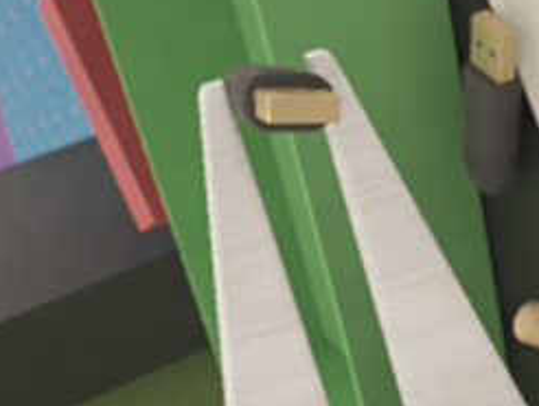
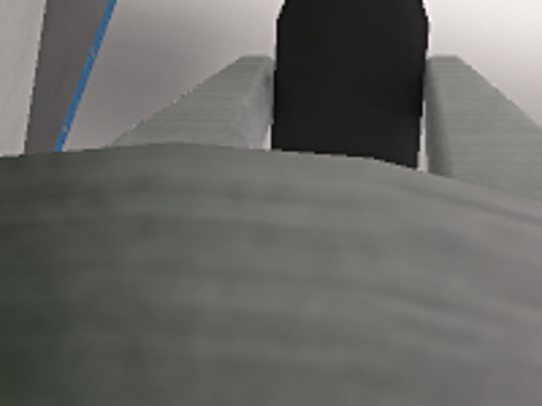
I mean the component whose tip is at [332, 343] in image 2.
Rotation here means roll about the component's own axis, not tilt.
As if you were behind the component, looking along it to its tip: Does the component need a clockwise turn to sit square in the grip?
Yes

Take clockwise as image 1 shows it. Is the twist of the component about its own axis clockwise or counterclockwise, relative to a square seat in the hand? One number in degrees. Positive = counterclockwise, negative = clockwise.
-17
